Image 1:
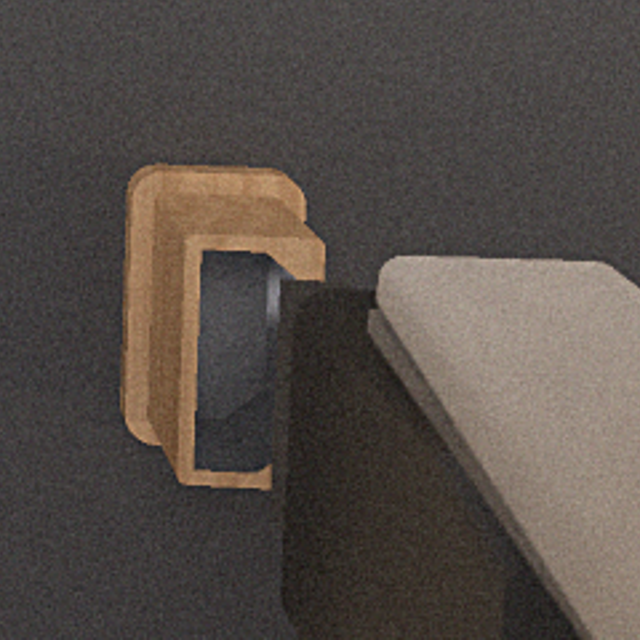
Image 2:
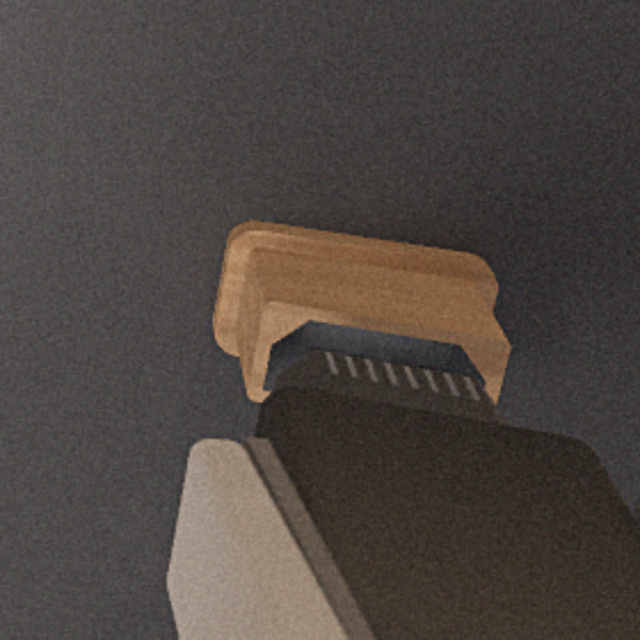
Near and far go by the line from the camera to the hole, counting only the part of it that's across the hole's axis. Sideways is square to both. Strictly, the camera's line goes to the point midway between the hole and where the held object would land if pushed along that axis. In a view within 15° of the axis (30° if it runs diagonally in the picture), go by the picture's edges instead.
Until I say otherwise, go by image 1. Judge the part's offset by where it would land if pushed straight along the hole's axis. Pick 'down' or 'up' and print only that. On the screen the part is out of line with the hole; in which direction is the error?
up
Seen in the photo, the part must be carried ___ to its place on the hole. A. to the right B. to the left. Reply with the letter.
B
